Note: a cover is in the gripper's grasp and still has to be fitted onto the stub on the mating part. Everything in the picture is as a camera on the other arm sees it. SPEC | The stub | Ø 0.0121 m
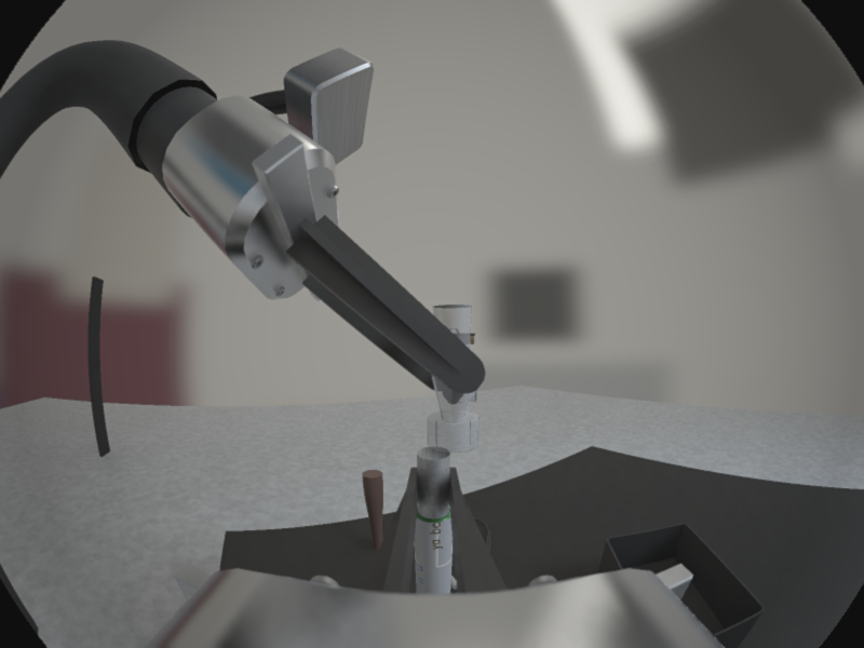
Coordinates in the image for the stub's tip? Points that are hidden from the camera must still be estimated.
(433, 453)
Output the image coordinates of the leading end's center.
(453, 443)
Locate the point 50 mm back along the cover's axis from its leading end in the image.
(452, 311)
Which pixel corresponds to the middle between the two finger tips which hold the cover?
(462, 385)
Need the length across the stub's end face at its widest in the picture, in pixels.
33 px
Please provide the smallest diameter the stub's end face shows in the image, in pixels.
13 px
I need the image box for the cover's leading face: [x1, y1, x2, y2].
[427, 435, 479, 453]
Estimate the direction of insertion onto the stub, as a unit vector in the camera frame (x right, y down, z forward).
[0.00, 1.00, 0.04]
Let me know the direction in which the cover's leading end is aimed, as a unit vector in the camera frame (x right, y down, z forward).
[0.01, 1.00, 0.00]
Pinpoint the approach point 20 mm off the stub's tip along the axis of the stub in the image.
(433, 400)
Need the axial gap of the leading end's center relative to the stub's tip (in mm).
1.2 mm
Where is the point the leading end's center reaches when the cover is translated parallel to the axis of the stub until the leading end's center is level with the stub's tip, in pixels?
(453, 446)
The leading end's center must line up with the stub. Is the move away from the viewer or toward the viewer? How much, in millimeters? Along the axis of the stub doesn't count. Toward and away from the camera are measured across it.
Toward, 6.1 mm
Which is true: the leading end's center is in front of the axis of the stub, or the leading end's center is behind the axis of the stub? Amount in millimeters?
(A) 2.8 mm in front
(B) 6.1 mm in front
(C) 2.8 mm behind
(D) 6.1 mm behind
D
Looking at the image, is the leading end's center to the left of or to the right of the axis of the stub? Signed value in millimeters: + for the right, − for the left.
7.3
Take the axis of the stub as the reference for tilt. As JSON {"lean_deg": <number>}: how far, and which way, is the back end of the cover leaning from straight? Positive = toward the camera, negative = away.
{"lean_deg": -2}
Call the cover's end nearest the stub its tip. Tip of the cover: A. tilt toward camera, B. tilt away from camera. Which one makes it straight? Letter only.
B
